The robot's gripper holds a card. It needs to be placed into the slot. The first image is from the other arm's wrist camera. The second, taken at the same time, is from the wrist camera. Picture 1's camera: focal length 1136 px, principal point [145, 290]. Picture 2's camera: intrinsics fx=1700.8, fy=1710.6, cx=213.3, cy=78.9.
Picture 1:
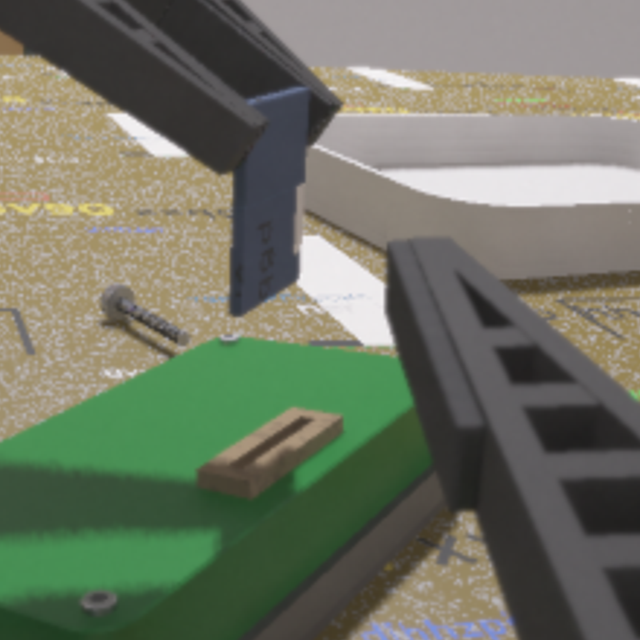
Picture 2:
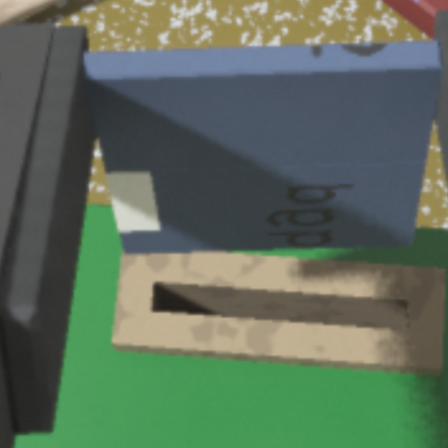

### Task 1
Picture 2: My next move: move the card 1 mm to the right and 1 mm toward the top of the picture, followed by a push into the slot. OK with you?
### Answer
No. Swing the card's rear end 5 deg toward the bottom of the picture, pivoting on its leading end. Twist it 6 deg clockwise, as seen from its rear end. Then make that move, and guide it straight in.
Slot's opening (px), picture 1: [273, 441]
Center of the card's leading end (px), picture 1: [266, 297]
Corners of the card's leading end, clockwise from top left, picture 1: [228, 316], [288, 278], [299, 280], [241, 318]
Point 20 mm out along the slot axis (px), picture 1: [269, 323]
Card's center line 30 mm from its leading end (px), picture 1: [273, 108]
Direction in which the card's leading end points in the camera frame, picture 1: [-0.01, 0.96, 0.28]
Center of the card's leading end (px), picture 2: [267, 239]
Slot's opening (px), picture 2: [279, 305]
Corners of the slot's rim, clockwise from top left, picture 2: [153, 281], [409, 300], [407, 330], [150, 311]
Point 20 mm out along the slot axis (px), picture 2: [276, 245]
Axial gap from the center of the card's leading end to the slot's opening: 24 mm
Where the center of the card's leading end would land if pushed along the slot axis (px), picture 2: [272, 313]
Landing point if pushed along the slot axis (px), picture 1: [271, 439]
